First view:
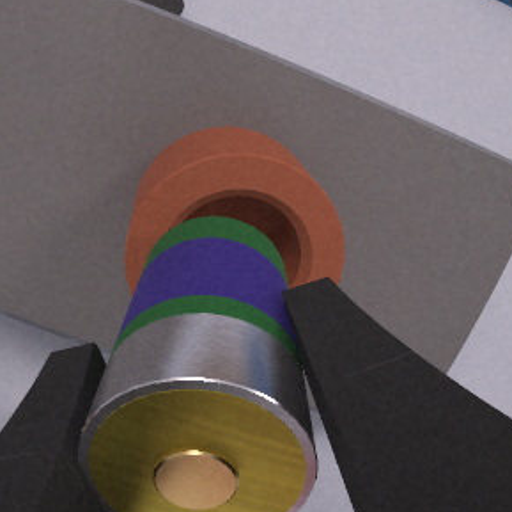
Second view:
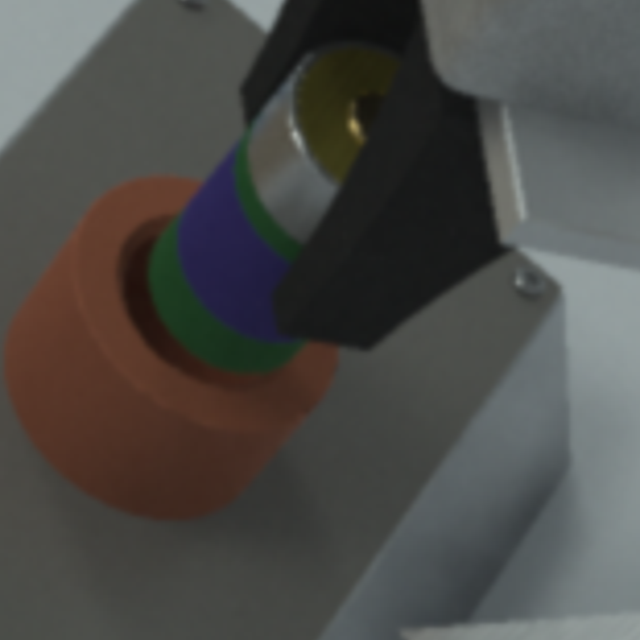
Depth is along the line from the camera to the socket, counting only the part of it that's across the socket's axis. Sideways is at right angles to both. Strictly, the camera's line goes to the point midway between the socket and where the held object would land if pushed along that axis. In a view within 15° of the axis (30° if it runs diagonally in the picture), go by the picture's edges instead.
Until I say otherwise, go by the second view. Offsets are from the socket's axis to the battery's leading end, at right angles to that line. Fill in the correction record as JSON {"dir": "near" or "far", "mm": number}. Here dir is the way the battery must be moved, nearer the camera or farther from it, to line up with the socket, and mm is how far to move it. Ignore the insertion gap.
{"dir": "far", "mm": 5}
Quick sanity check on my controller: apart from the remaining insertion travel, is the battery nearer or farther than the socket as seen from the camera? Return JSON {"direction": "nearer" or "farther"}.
{"direction": "nearer"}
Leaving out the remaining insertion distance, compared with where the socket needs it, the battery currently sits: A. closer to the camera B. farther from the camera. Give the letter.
A
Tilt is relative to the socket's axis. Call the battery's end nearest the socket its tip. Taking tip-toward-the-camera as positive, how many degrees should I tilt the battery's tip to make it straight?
6 degrees
